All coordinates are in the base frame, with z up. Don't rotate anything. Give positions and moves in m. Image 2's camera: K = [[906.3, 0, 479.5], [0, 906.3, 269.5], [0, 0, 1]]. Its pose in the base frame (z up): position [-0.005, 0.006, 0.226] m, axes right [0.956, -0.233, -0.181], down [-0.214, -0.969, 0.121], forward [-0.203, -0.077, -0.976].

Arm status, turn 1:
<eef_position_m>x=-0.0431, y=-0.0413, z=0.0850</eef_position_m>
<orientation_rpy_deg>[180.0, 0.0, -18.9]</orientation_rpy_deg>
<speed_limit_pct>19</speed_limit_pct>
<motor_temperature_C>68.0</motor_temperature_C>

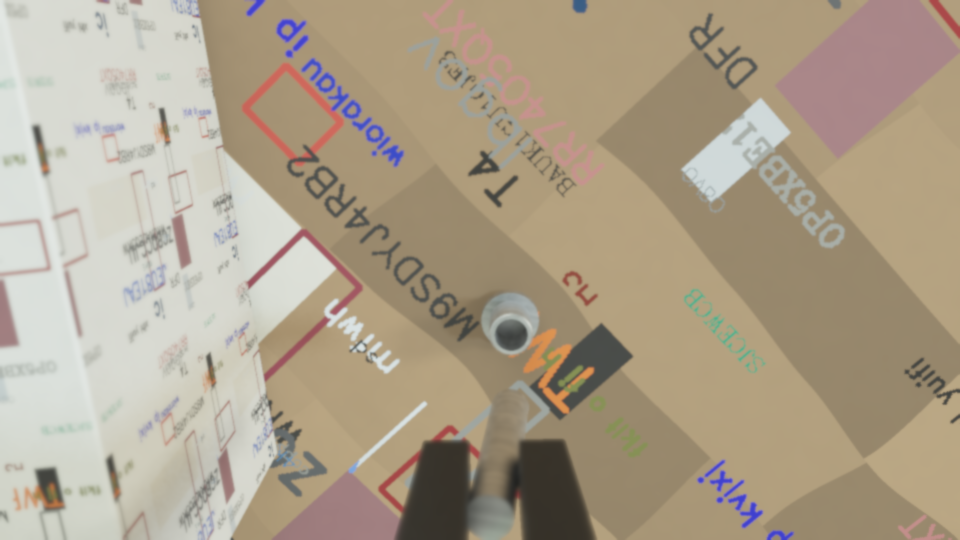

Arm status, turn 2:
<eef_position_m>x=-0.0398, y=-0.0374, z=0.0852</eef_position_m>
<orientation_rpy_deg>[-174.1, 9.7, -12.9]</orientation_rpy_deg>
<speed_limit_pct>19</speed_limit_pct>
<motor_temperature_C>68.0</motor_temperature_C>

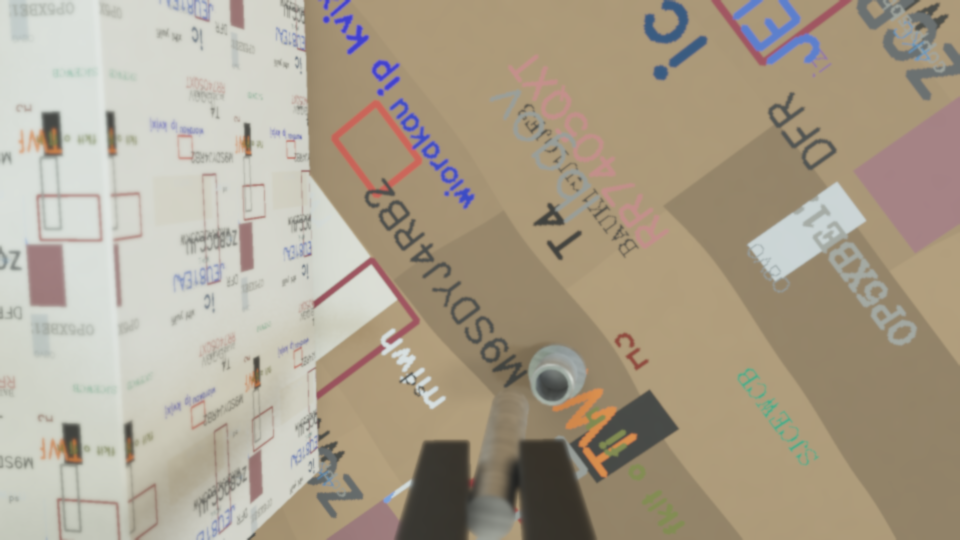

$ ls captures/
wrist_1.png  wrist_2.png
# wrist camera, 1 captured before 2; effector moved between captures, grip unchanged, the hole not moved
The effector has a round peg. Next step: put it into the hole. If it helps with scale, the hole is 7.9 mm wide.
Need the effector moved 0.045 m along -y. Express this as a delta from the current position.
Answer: x=0.0000, y=-0.0450, z=0.0000
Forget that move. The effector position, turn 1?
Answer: x=-0.0431, y=-0.0413, z=0.0850
